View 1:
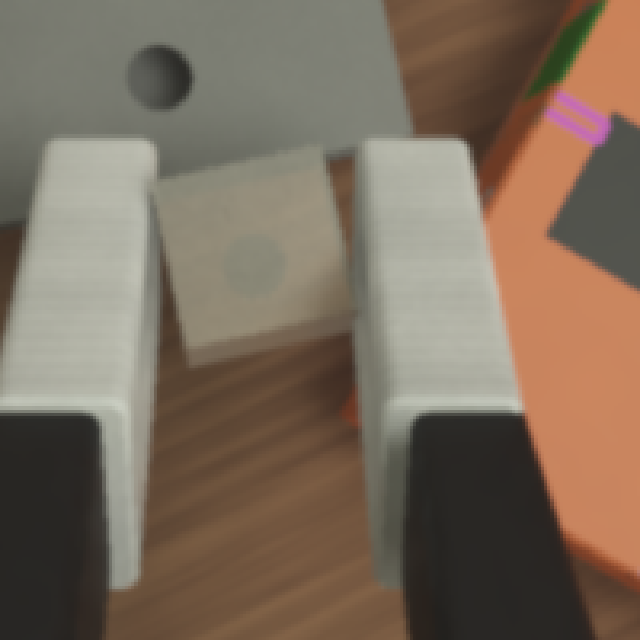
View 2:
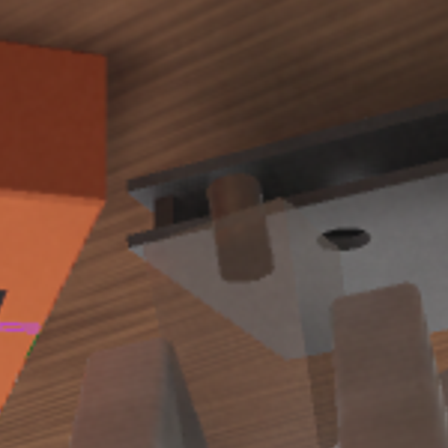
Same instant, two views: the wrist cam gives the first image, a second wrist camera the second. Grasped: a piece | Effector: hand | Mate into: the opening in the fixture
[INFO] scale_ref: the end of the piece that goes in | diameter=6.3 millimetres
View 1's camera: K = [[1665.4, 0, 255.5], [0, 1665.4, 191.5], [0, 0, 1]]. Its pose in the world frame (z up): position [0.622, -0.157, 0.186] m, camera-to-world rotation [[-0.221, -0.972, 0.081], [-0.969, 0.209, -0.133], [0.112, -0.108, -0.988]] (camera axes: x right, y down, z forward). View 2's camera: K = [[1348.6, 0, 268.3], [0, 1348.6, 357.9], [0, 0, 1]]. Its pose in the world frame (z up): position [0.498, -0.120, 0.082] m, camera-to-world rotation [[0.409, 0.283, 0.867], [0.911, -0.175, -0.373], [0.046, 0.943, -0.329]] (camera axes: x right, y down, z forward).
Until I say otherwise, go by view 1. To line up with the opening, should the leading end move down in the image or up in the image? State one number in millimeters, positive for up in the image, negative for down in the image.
+20.7

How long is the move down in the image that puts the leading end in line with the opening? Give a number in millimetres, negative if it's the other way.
-20.7

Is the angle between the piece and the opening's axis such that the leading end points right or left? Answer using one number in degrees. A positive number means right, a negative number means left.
+6

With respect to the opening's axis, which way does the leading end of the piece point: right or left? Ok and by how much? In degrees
6 degrees right

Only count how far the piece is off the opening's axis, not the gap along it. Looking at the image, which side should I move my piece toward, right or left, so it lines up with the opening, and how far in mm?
Left, 10.1 mm

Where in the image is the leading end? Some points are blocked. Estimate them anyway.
(254, 271)

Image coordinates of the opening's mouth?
(159, 77)

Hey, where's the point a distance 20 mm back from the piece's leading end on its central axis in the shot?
(254, 259)

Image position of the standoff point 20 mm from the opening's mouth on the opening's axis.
(171, 40)

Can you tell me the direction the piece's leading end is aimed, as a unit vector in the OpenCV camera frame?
[0.00, 0.10, 0.99]

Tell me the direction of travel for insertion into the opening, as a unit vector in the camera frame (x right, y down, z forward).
[-0.11, 0.11, 0.99]

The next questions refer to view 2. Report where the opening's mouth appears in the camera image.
(343, 239)

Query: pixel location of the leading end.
(233, 186)

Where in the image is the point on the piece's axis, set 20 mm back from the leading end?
(259, 342)

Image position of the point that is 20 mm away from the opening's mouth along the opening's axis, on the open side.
(354, 385)

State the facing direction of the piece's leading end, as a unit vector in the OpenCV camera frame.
[-0.15, -0.92, 0.35]

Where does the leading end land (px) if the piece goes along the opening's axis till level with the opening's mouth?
(233, 180)

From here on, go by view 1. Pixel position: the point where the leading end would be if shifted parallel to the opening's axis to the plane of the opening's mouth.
(253, 271)

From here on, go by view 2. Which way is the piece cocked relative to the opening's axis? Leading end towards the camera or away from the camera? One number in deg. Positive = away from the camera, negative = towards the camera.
+1
